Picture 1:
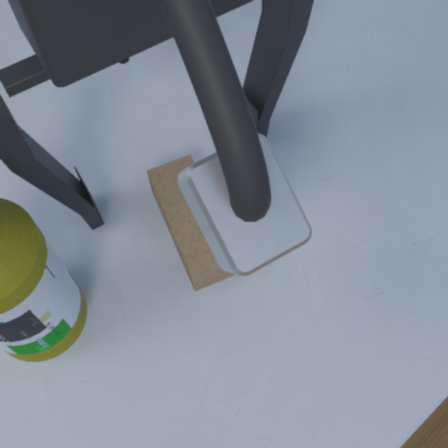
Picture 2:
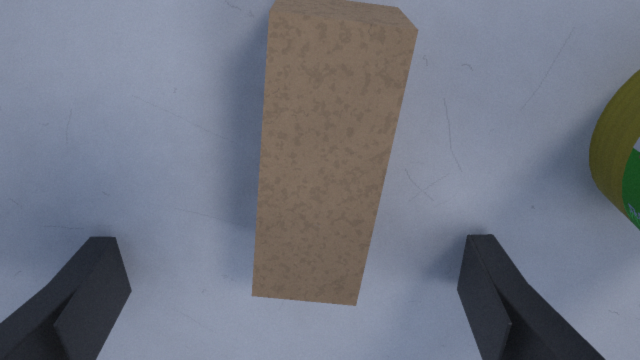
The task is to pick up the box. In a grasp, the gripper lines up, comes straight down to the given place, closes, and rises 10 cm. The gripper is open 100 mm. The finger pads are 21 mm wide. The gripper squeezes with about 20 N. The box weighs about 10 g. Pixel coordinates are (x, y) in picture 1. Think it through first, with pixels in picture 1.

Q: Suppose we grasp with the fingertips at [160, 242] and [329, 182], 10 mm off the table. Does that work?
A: Way in: clear.
The fingers overlap it by 14 mm from their tips.
Width at the pads: 25 mm
Once gripped, the pads press on it head-on.
Weight: about 10 g
Center of mass: [192, 221], 5 mm horizontally from the middle of where it's gripped
The pads can hold that.
Answer: Yes
